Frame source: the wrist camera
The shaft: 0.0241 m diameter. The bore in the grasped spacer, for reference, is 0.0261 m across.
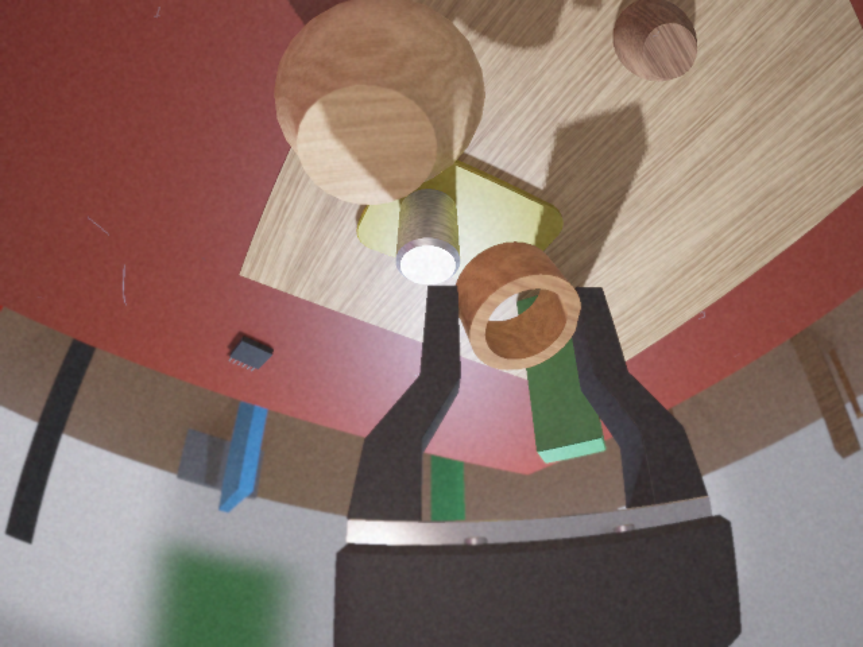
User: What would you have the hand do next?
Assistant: Tilt the grasped spacer's tail end 13 deg to the left and 13 deg away from the viewer, pivoting on its leading end. Shift the grasped spacer 26.2 mm to the left and 5.8 mm away from the viewer. Then slide it straight on.

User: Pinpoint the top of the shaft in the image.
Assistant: (427, 266)

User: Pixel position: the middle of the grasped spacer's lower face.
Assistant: (505, 289)

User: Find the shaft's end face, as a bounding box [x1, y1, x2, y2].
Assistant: [400, 245, 455, 284]

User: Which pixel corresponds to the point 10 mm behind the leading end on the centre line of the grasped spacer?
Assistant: (515, 306)

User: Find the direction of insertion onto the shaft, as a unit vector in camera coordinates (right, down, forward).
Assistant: [0.00, -0.79, 0.61]

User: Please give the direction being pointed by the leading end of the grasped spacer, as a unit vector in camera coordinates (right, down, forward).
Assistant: [-0.20, -0.60, 0.77]

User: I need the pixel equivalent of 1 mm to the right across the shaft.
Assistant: 2.7

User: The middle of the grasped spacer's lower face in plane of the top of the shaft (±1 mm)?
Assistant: no

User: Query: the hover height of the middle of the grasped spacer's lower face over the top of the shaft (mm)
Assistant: 19.0

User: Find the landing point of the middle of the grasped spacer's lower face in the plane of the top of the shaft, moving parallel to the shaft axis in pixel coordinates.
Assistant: (499, 249)
